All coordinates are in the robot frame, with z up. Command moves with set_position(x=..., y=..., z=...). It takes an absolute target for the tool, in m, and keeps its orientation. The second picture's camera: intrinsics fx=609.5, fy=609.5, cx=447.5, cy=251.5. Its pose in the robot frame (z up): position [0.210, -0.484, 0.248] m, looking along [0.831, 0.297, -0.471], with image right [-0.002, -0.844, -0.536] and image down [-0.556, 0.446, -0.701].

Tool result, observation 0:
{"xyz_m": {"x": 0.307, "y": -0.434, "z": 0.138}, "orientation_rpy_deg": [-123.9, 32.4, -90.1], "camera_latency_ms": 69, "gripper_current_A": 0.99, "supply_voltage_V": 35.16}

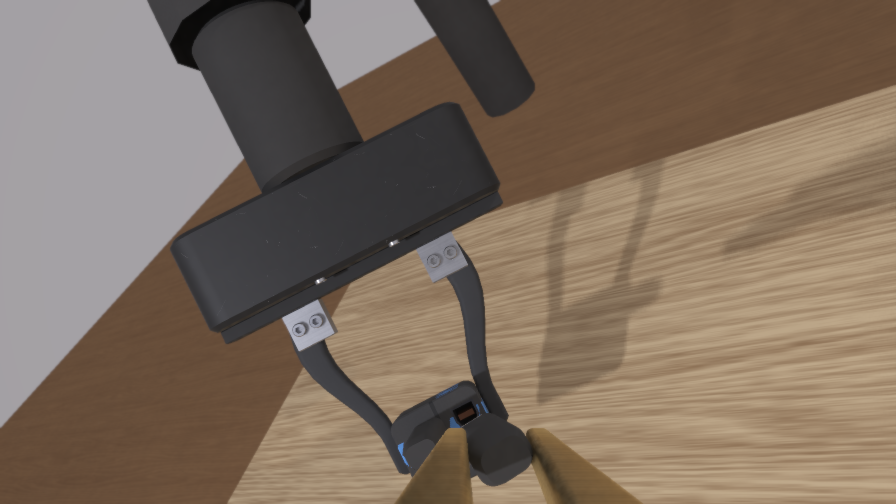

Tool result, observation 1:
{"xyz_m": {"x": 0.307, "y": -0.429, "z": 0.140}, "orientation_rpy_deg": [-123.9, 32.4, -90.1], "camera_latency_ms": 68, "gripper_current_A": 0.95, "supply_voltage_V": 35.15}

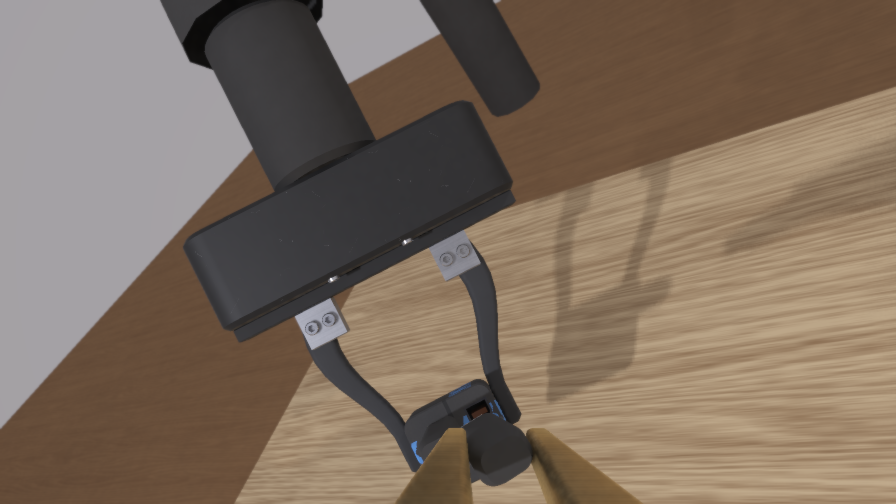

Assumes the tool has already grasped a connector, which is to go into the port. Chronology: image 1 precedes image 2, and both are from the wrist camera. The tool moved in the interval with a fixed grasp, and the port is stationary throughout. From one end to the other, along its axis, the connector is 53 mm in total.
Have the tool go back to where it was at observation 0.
set_position(x=0.307, y=-0.434, z=0.138)
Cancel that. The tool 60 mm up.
set_position(x=0.307, y=-0.429, z=0.200)
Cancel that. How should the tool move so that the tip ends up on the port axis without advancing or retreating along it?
set_position(x=0.305, y=-0.429, z=0.137)
